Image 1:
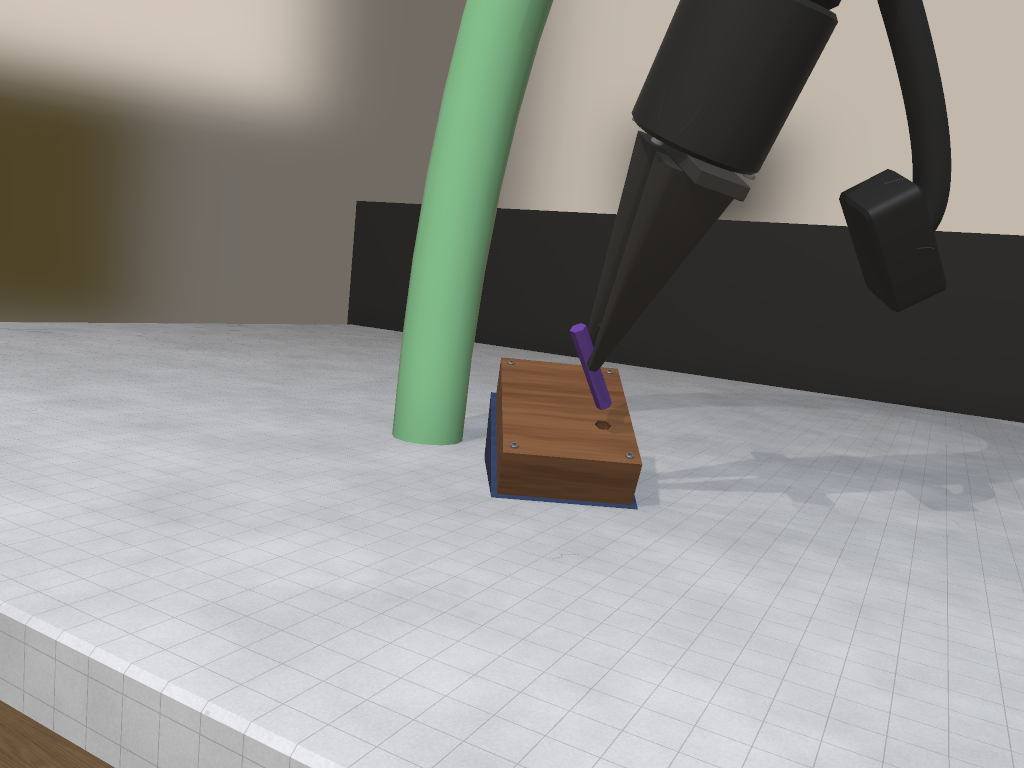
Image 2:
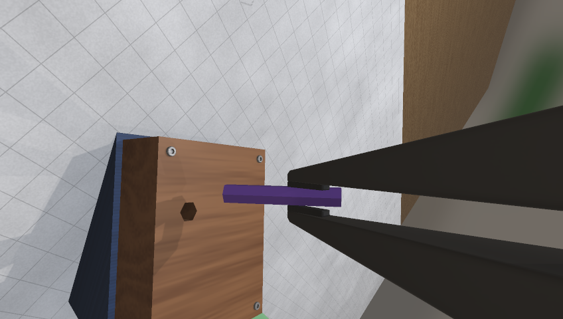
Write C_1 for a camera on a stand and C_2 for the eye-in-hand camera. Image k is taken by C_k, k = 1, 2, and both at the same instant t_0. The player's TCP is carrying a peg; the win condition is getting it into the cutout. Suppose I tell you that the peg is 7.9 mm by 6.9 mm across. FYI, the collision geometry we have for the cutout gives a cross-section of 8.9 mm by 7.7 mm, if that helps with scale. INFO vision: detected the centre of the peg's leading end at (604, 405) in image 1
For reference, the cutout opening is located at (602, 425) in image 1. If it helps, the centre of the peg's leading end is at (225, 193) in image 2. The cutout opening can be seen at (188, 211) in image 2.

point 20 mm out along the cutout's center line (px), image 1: (610, 392)
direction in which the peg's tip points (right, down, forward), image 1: [0.33, 0.79, 0.51]
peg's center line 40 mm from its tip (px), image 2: (326, 196)
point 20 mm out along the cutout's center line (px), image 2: (222, 215)
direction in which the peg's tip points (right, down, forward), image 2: [-0.99, -0.01, 0.16]
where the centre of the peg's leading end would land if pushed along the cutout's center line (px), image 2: (196, 191)
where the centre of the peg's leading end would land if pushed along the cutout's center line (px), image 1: (597, 434)

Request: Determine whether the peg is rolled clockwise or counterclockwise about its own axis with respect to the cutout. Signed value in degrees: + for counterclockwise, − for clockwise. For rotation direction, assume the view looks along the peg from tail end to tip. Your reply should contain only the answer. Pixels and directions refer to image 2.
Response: 4

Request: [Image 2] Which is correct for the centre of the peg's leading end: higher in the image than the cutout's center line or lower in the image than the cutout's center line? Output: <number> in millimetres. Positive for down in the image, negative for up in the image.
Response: -9

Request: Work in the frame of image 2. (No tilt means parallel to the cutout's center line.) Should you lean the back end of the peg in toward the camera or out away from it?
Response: toward

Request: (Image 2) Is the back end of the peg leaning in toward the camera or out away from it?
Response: away

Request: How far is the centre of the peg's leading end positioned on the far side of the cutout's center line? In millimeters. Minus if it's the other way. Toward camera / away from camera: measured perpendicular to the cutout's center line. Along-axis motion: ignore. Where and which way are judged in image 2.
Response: 3

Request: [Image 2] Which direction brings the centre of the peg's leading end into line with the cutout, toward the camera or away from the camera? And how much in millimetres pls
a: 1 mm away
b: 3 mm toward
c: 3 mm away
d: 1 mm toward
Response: b

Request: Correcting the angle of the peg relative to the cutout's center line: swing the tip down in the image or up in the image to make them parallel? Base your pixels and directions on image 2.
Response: up

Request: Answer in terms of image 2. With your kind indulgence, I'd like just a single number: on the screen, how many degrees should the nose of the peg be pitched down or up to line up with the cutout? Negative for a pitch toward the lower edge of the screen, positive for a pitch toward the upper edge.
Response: +3°
